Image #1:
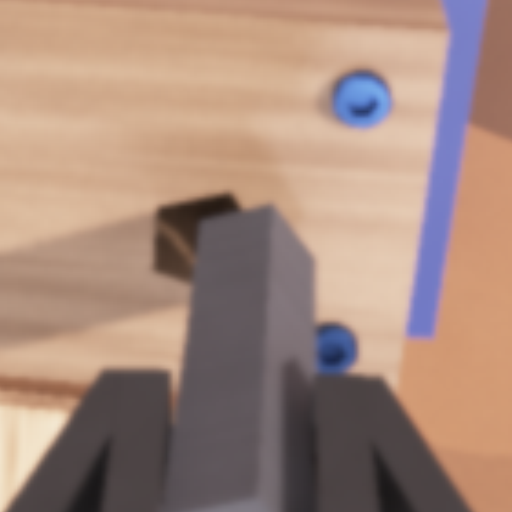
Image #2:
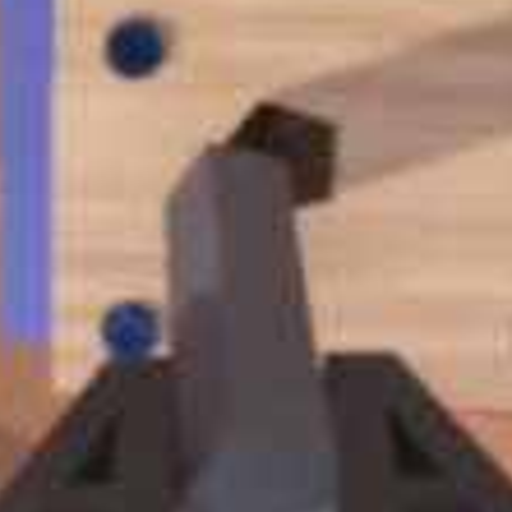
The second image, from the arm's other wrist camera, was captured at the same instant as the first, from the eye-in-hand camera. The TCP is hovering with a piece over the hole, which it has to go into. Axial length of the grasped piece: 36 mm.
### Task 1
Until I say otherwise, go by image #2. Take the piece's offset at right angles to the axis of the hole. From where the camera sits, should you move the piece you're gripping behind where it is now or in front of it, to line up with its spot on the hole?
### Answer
In front

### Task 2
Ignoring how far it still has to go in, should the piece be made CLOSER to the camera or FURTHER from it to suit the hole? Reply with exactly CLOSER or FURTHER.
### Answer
CLOSER

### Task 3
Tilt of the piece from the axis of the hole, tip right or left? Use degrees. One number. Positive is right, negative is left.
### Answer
-1.8

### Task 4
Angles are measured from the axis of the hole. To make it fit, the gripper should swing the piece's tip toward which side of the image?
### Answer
Right

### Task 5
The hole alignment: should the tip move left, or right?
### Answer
Right

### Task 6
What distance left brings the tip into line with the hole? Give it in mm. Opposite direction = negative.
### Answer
-3.5

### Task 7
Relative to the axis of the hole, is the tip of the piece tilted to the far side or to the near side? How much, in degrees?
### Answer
Near side, 3.4°

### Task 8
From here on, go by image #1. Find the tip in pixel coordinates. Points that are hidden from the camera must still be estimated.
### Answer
x=251, y=256

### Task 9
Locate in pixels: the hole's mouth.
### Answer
x=206, y=243

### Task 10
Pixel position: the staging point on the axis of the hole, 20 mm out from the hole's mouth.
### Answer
x=198, y=396

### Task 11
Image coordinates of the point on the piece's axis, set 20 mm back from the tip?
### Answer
x=241, y=402

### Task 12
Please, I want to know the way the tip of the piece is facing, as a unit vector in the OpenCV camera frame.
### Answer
[0.14, -0.38, 0.91]

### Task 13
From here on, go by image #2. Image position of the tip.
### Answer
x=231, y=199

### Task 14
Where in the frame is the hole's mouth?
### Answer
x=279, y=160

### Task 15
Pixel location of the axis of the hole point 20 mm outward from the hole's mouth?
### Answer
x=290, y=282

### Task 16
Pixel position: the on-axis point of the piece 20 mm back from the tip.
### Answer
x=247, y=345

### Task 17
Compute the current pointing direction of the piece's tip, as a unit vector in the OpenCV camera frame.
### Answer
[0.04, -0.37, 0.93]

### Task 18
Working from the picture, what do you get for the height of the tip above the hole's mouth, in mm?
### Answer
3.8 mm

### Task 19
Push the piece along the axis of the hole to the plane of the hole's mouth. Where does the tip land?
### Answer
x=230, y=177

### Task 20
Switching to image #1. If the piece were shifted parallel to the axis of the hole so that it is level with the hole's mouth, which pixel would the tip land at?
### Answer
x=251, y=230

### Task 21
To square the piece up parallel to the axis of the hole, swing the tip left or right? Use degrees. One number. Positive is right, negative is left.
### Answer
-1.9

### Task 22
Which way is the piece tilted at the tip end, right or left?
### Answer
Right
